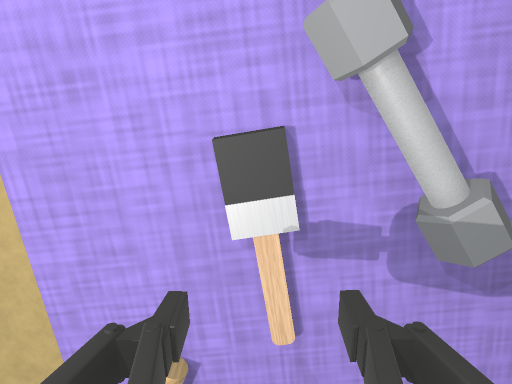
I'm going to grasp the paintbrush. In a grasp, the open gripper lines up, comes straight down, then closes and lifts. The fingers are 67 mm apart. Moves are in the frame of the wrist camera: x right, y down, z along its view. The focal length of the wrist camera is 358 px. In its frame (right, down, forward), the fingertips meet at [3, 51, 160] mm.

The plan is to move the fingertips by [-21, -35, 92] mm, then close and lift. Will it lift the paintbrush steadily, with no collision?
No.
